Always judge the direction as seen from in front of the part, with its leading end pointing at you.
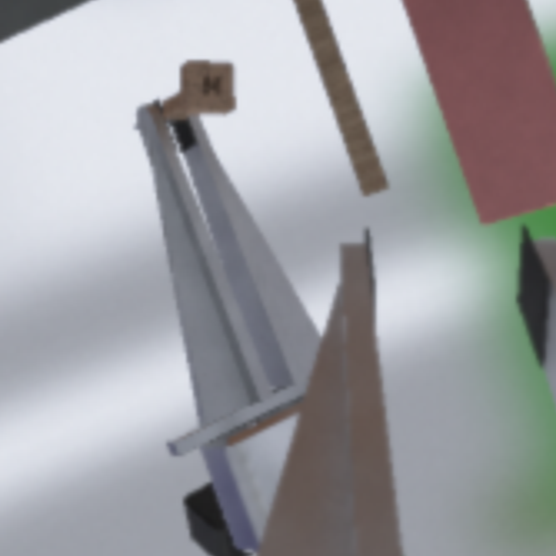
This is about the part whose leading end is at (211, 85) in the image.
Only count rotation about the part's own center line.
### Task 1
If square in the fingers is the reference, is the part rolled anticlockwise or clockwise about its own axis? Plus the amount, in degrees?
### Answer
Clockwise, 18.4 deg
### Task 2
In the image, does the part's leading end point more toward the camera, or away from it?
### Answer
Toward
